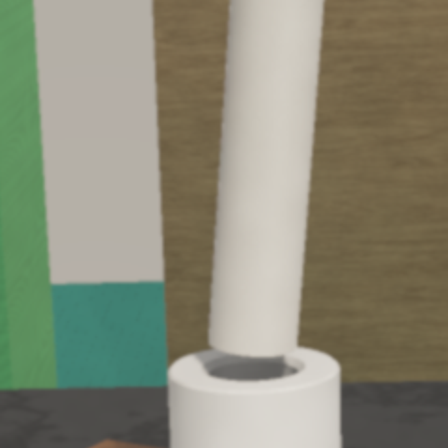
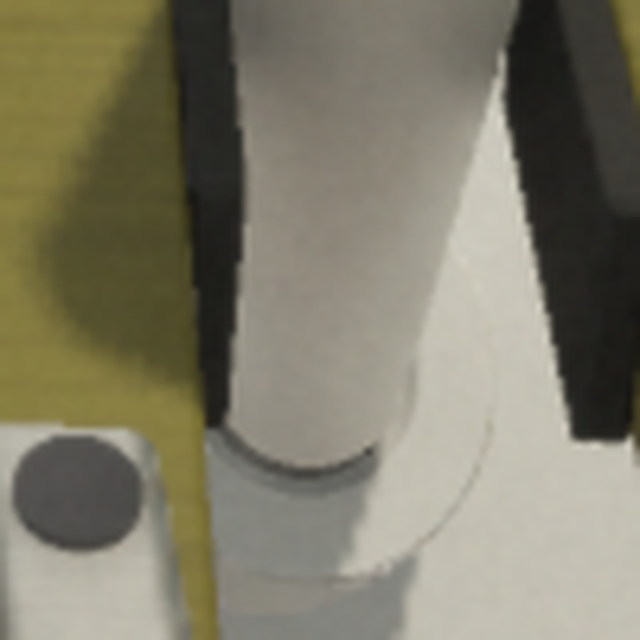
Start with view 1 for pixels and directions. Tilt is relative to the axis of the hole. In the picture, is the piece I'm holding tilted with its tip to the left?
Yes

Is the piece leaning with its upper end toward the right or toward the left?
Its upper end is leaning toward the right.

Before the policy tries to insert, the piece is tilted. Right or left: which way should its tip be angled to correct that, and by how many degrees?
Right, 5 degrees
